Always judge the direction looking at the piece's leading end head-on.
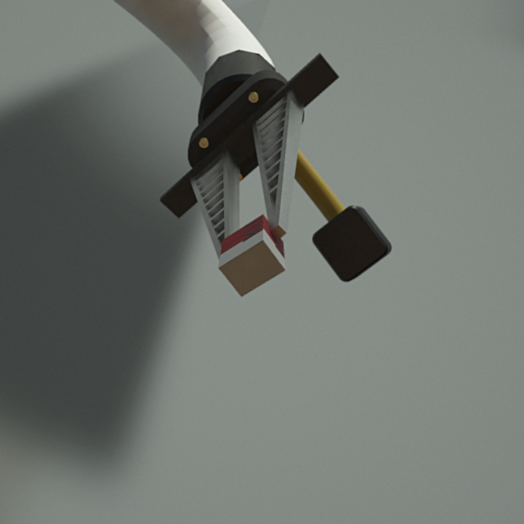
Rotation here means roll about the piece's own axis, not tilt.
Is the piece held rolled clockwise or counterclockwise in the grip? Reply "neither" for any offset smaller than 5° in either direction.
clockwise
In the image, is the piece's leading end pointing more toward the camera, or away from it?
toward
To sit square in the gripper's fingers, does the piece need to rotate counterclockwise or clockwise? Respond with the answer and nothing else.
counterclockwise
